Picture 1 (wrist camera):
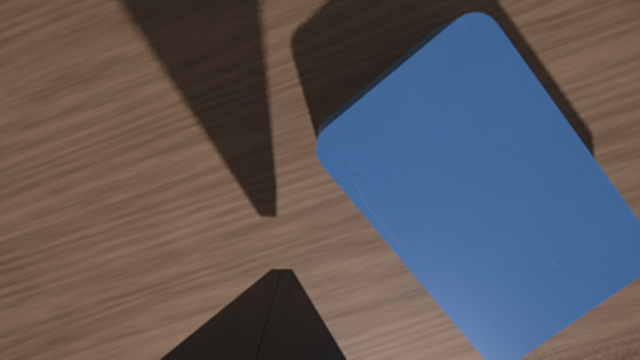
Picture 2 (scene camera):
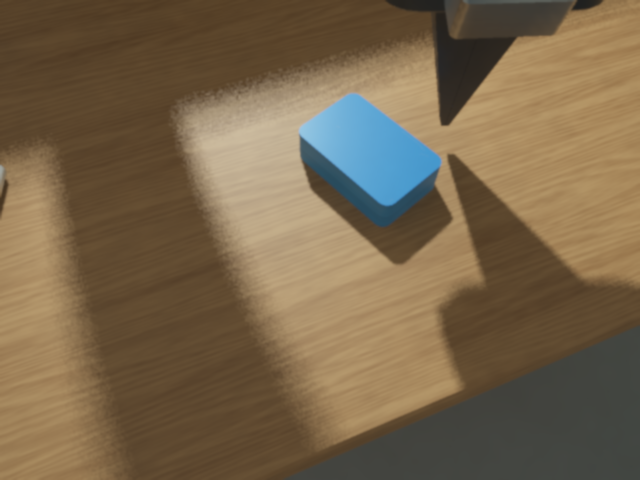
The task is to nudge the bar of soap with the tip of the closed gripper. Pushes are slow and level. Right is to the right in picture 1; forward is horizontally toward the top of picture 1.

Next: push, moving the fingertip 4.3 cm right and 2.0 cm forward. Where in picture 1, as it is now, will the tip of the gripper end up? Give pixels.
(438, 211)

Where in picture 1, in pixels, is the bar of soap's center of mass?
(474, 192)

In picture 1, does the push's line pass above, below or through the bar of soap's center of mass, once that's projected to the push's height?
Through it

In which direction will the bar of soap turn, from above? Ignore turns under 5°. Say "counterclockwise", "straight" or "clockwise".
straight

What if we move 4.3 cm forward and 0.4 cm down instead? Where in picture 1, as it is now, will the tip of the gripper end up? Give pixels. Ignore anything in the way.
(281, 128)

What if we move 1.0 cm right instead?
(317, 279)

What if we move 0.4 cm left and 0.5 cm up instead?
(264, 287)
